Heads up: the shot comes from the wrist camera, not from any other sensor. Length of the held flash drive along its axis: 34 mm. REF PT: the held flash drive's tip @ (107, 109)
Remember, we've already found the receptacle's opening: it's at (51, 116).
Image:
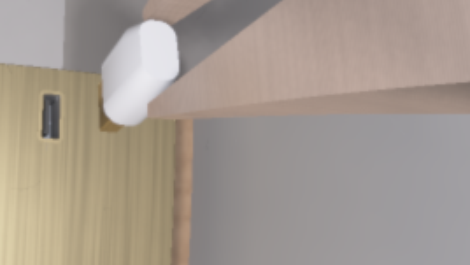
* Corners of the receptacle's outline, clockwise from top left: (43, 93), (60, 95), (59, 139), (41, 138)
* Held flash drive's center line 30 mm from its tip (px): (152, 57)
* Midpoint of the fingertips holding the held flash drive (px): (155, 66)
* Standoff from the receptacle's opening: 21.2 mm
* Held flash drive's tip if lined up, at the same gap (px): (70, 98)
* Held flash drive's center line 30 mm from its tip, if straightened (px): (153, 78)
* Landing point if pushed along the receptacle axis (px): (83, 125)

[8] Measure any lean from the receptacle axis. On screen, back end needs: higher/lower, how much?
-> Lower, 8.6°

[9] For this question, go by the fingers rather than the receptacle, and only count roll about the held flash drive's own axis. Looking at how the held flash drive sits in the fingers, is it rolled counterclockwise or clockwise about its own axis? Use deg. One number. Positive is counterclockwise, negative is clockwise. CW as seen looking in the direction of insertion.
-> -1.5

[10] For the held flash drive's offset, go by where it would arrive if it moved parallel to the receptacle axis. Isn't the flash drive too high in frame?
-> No

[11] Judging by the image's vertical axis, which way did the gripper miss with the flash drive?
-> Down
